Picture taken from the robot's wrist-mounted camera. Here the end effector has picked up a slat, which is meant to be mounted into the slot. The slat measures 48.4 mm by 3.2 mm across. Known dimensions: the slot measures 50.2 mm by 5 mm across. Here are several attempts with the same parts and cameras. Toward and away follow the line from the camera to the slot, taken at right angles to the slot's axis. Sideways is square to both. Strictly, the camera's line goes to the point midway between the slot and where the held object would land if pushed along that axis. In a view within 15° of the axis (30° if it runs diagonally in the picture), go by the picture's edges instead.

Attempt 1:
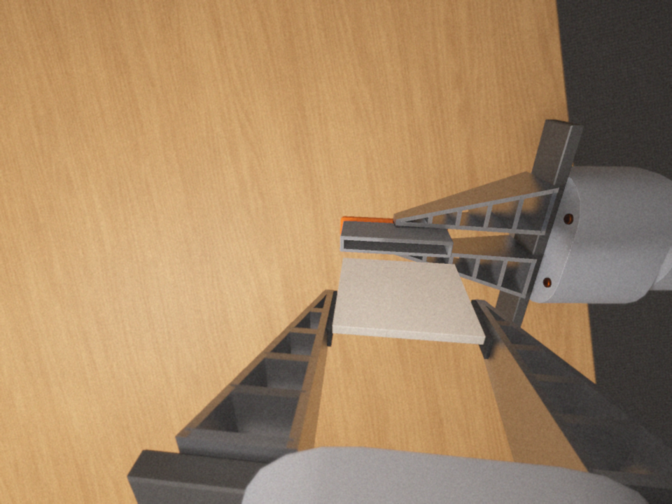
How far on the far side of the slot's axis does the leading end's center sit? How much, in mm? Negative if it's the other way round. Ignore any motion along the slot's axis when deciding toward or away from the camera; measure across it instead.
0.0
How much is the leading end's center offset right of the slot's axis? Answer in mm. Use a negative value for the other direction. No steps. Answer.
0.0
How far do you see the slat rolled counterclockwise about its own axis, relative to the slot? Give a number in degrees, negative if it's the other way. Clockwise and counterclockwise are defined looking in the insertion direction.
0
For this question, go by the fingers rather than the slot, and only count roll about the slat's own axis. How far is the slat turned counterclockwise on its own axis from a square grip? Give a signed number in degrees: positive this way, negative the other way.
0
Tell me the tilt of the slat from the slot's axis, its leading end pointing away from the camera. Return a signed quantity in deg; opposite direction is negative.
0
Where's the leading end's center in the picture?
(397,263)
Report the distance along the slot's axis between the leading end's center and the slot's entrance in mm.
16.7 mm

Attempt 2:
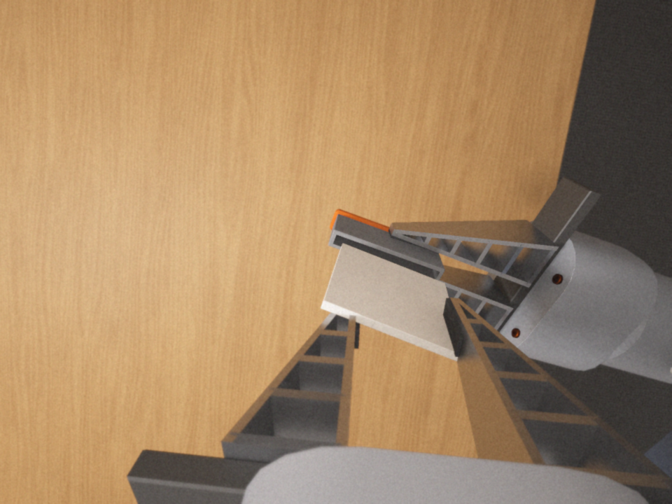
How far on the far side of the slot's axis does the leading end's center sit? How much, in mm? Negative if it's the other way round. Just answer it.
1.9
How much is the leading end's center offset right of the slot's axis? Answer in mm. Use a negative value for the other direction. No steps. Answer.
2.2
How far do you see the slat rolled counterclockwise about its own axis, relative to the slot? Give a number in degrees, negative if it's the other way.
0
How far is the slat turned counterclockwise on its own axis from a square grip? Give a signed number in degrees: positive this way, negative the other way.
-19
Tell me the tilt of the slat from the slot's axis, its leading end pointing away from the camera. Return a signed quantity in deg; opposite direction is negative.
3
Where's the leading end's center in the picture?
(392,265)
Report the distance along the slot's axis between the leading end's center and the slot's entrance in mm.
4.5 mm

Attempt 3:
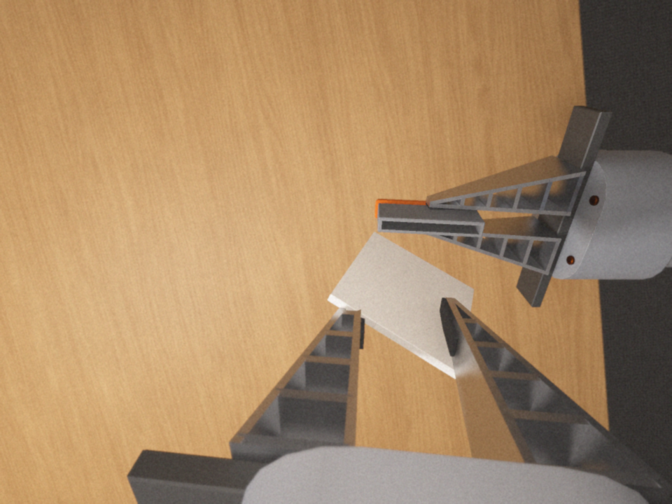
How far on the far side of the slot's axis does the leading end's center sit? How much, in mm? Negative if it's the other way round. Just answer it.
-3.3
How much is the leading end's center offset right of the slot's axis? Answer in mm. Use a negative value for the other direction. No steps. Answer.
-8.1
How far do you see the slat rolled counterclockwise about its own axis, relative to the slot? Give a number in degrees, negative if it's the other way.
-22
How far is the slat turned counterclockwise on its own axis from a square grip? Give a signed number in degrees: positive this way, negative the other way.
-21
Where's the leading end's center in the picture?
(421,262)
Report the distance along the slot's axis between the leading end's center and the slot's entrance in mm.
35.9 mm

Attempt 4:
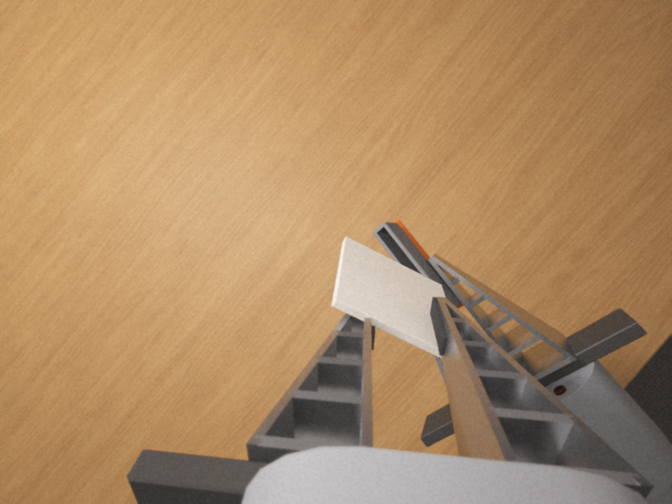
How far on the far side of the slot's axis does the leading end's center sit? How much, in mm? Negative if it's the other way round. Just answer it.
1.8
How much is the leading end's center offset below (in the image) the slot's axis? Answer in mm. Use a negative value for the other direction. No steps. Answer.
-5.2
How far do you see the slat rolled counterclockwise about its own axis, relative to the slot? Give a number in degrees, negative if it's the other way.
16
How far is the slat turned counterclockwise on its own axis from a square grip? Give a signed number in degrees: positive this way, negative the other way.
-26
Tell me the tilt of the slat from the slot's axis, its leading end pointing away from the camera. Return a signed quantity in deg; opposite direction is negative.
12
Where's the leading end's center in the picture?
(392,263)
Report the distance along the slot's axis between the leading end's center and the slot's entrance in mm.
17.9 mm

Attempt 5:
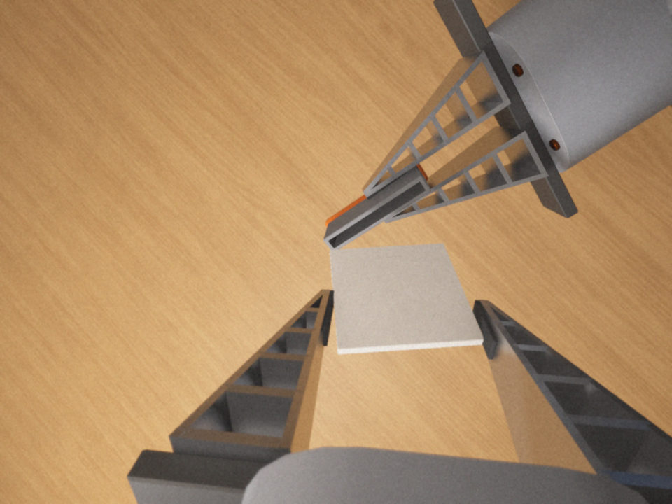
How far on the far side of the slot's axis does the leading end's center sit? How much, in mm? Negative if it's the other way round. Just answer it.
9.1
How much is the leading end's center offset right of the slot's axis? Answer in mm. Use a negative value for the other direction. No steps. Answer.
4.6
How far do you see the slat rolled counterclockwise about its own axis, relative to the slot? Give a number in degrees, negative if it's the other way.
-36
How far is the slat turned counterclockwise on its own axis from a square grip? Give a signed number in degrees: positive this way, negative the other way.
0
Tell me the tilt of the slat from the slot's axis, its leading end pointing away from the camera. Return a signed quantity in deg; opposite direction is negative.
-18
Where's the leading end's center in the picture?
(386,249)
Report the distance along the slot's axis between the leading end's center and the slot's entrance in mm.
15.0 mm

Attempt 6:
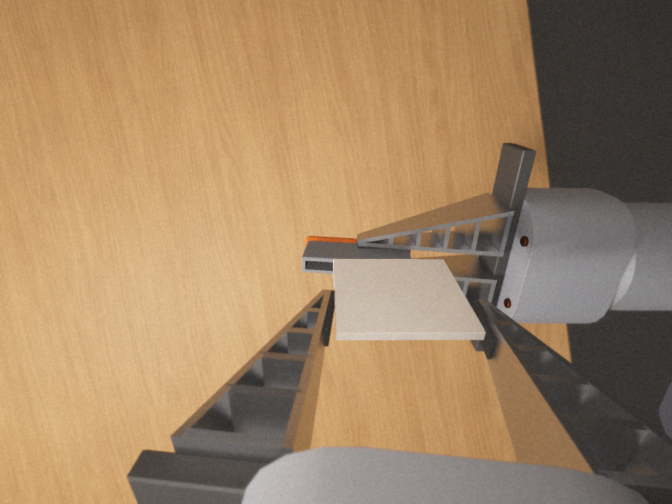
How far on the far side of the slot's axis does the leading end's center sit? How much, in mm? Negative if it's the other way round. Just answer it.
-9.9
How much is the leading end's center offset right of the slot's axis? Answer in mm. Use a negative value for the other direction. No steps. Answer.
14.9
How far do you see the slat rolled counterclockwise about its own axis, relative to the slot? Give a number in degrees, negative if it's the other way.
0
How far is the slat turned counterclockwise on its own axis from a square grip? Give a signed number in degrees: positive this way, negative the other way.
0
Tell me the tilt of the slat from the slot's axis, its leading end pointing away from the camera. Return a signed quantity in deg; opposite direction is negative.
-3
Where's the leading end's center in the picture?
(388,261)
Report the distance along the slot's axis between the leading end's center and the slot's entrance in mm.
12.4 mm

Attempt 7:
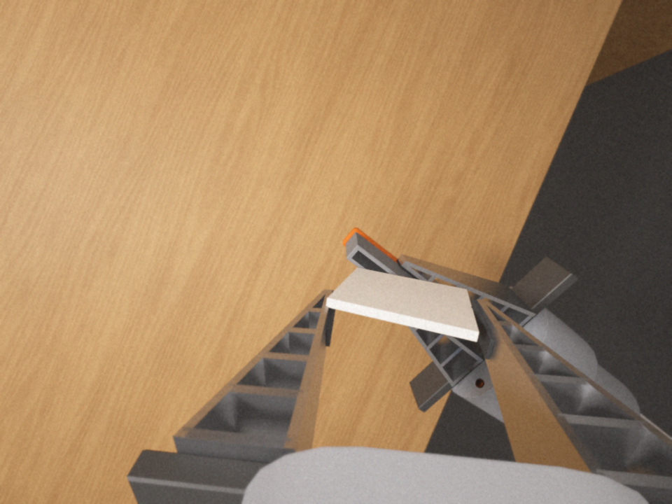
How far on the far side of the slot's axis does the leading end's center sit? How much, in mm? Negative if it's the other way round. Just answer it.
-3.5
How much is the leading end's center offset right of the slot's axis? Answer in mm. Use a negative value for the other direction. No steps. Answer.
6.3
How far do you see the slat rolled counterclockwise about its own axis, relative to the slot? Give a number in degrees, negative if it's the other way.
32
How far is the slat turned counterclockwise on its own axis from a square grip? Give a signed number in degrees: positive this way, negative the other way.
-5
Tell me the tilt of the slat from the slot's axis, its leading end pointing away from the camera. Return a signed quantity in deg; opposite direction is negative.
15
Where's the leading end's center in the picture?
(409,281)
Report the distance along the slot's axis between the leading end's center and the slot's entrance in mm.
7.6 mm

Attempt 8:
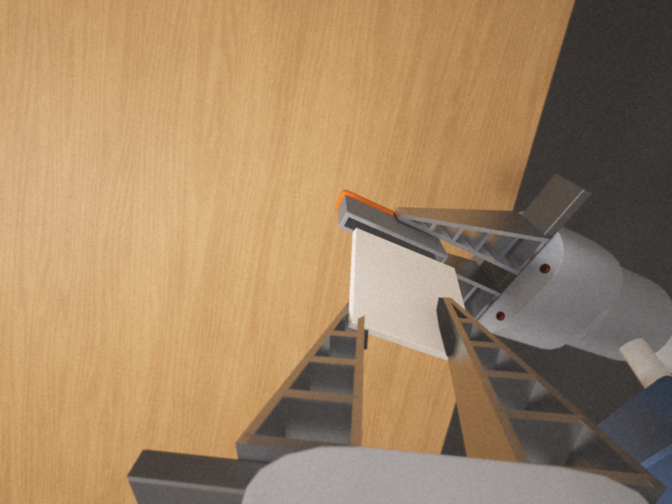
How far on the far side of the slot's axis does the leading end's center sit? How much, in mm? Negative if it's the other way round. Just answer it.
-1.0
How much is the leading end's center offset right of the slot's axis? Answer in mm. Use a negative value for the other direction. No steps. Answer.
2.8
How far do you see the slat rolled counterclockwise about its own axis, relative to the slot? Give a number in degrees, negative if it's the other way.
1
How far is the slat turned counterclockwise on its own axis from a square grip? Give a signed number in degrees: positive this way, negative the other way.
-25
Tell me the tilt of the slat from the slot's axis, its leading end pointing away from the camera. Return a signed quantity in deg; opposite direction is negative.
-8
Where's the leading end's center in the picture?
(405,250)
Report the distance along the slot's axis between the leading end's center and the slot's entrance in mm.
10.5 mm
